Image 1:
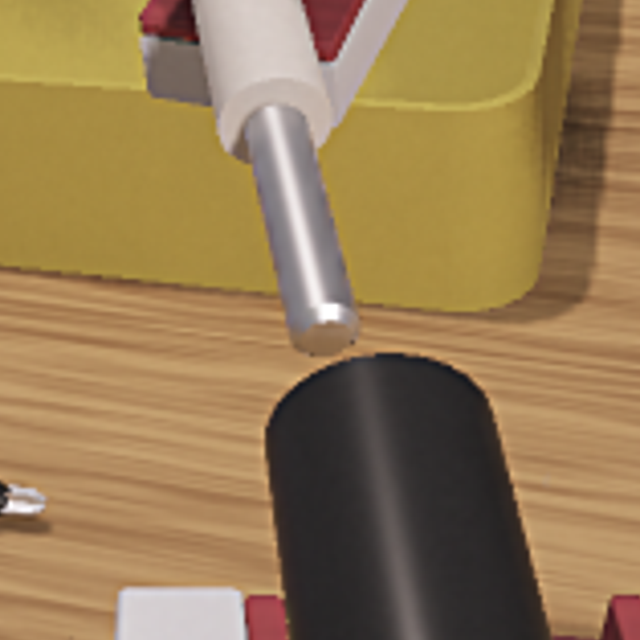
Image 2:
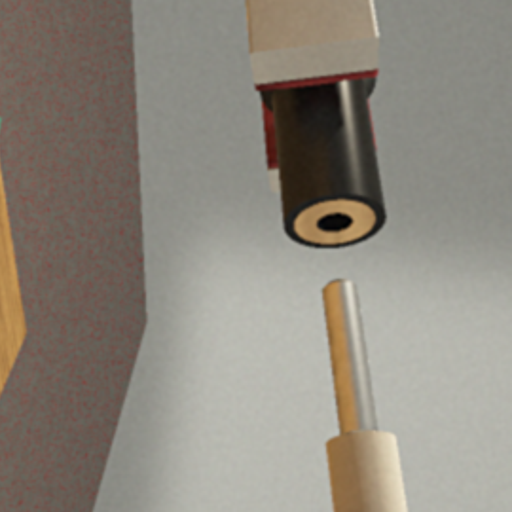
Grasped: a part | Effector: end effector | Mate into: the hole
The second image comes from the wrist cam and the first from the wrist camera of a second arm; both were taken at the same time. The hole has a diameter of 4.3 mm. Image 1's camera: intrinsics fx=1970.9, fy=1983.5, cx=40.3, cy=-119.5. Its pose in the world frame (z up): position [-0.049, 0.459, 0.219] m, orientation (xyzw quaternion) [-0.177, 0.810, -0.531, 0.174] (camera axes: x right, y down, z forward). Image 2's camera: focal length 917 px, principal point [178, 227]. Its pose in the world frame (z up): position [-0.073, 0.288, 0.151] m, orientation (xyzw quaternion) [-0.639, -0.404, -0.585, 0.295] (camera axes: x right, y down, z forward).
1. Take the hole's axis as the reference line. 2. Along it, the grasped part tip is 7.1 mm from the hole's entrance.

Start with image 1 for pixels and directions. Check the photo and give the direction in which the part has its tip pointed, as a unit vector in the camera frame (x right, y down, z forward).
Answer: [0.05, 0.54, -0.84]

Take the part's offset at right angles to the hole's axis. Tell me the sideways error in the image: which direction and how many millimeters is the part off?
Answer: Left, 2 mm

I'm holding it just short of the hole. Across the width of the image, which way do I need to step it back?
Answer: To the right.

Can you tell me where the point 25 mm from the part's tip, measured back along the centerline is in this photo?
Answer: [258, 53]

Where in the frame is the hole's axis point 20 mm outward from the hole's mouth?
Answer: [329, 177]

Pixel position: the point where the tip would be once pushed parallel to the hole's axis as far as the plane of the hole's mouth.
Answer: [344, 441]

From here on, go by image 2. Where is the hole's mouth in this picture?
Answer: [334, 222]

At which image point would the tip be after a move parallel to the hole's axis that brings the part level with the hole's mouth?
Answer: [332, 230]

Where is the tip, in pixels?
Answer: [338, 284]

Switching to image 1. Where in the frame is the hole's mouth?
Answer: [379, 436]

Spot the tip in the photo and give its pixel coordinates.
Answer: [326, 339]

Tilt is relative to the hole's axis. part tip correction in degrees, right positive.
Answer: -3

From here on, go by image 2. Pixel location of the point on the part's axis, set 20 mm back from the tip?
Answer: [362, 460]

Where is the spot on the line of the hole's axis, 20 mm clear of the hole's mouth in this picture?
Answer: [355, 384]
